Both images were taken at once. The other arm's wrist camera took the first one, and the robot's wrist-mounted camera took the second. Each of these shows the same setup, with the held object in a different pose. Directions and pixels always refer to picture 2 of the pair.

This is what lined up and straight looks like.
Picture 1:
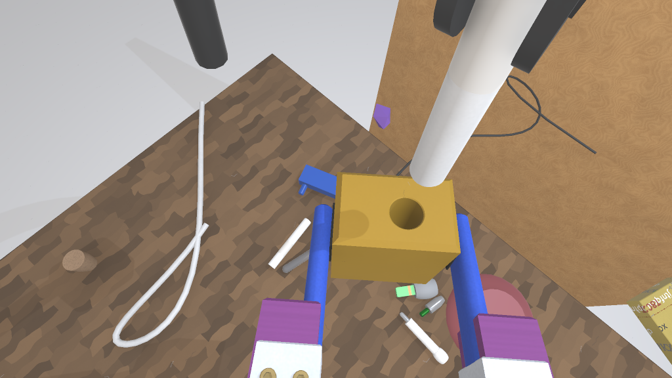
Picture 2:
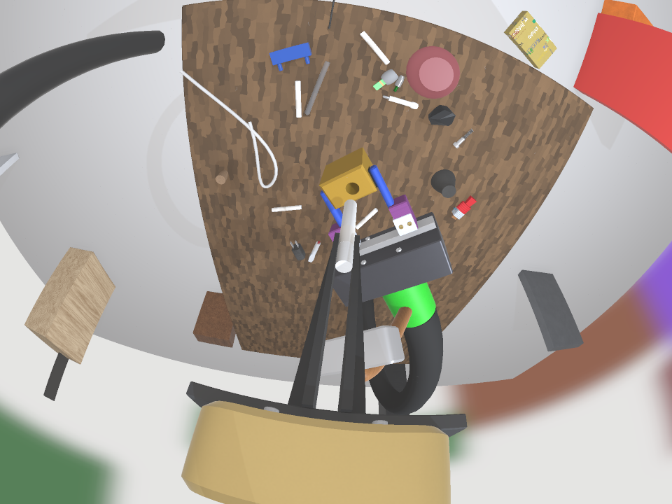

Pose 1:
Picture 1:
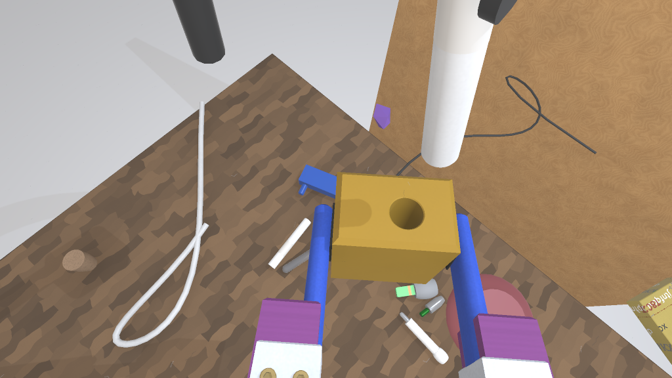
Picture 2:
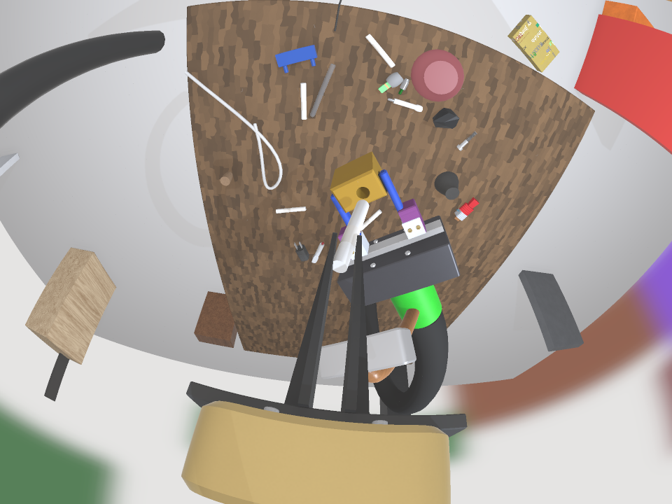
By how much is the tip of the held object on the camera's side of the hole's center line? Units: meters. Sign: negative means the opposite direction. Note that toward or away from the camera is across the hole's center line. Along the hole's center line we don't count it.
0.0051
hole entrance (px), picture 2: [362, 193]
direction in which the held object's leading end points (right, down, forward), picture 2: [0.27, -0.64, 0.72]
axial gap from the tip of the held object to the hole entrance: 0.0277 m
